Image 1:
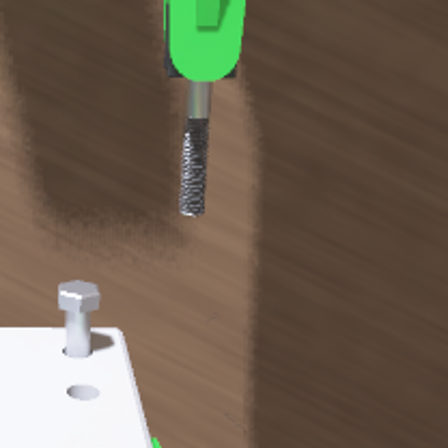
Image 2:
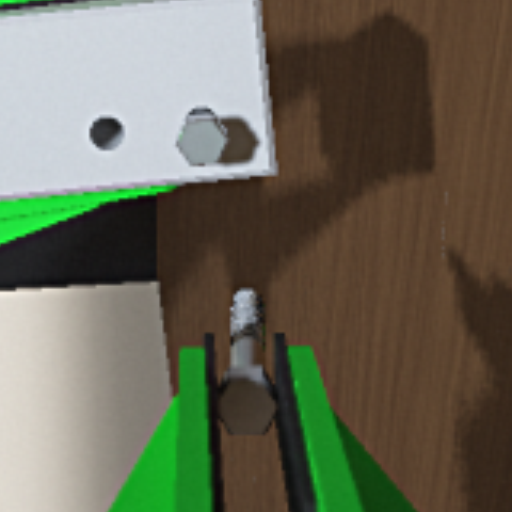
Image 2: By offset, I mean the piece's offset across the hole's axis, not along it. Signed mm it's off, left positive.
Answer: -19 mm
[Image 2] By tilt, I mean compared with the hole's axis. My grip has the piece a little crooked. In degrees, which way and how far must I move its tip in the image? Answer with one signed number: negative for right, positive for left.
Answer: 3°
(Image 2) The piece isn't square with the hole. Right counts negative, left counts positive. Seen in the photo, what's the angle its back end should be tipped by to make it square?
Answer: -3°
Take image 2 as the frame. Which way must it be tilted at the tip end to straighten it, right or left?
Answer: left
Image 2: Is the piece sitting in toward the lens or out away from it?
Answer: out
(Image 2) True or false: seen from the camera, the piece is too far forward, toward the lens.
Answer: False
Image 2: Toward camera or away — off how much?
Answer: 16 mm away from the camera.
